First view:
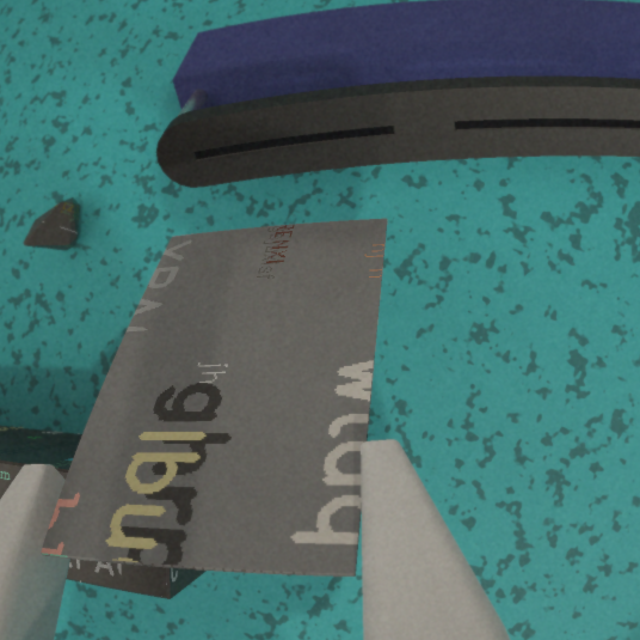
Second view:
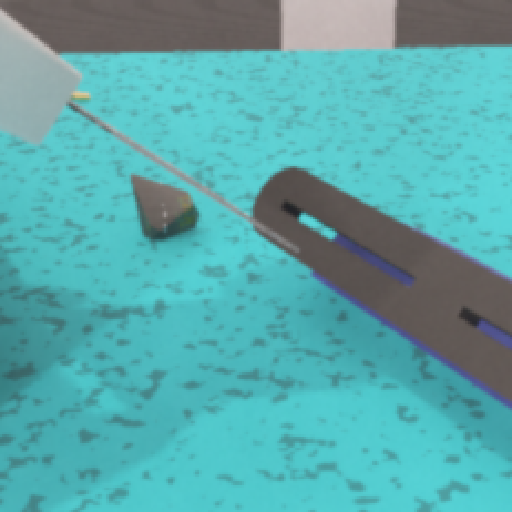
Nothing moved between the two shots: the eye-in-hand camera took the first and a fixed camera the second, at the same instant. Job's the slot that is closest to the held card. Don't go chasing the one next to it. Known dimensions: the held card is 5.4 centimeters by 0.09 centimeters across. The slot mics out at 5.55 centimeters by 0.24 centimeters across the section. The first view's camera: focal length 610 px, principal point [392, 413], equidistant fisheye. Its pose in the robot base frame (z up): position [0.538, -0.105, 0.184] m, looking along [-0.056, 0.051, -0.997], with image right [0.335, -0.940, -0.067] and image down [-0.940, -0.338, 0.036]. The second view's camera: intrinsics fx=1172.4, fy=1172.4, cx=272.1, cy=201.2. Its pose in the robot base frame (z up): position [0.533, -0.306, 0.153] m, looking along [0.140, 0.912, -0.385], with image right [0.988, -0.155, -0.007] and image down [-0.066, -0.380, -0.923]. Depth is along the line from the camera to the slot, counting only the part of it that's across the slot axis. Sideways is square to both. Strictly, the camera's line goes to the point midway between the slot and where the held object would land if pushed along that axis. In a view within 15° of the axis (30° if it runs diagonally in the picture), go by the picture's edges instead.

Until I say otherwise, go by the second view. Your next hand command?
Swing the held card's back end 3° toward the camera, pivoting on its tip. Move the held card 7.6 mm up in the image and 1.5 mm toward the camera. Then slide it straight in.
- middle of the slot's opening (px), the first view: [291, 141]
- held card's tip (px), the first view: [274, 226]
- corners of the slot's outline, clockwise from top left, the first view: [194, 152], [392, 126], [393, 134], [196, 160]
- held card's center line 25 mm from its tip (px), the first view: [252, 294]
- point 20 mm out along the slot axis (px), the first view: [280, 177]
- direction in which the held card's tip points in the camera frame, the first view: [0.05, -0.79, 0.61]
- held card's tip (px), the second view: [239, 212]
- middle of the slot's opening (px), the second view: [342, 240]
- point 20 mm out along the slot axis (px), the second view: [290, 205]
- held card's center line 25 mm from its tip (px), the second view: [161, 161]
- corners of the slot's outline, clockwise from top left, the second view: [284, 200], [414, 278], [409, 286], [279, 207]
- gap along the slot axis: 30.4 mm
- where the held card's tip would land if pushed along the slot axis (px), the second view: [321, 264]
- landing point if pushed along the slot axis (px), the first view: [290, 165]
